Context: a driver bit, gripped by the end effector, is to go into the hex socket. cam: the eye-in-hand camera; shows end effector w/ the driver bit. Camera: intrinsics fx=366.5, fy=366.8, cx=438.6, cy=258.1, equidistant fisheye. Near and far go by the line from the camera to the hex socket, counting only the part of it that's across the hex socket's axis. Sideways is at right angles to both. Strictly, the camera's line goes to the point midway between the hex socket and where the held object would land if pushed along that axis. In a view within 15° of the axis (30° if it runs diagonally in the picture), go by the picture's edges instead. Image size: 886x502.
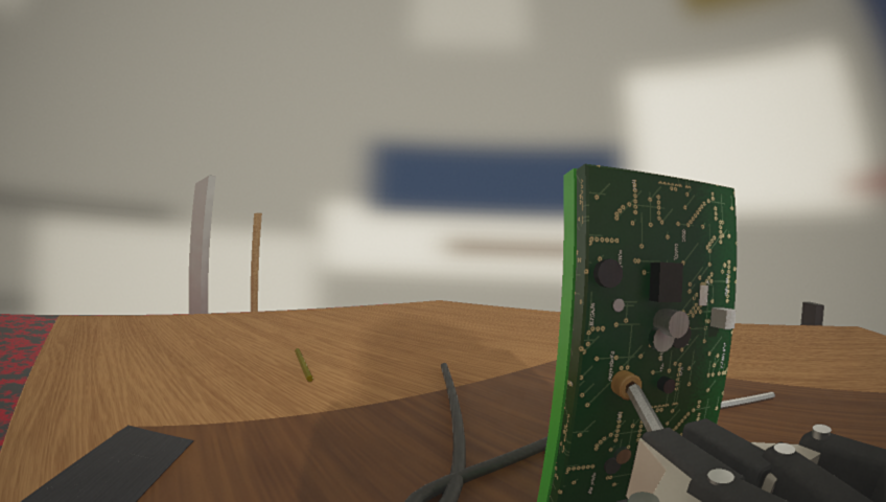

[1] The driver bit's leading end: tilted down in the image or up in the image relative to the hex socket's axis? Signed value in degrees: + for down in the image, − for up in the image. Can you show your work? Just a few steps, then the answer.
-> Leading end at [632, 388]
10 mm back along its center line: [647, 414]
If it were straight, that would be at [652, 400]
The difference has a component of 14.8 px down in the image
At about 4.12 px/mm, that's 14.8 / 4.12 = 3.6 mm
Its back end leans asin(3.6 / 10) = 21° that way, so its leading end points up in the image
Answer: -21
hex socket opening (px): [631, 388]
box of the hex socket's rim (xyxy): [625, 381, 637, 394]
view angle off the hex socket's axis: 36°
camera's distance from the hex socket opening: 10.4 cm
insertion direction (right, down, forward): [-0.01, 0.02, 1.00]
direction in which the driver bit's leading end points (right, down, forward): [0.02, -0.39, 0.92]
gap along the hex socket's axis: 0.8 mm
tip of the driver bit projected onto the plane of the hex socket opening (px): [631, 387]
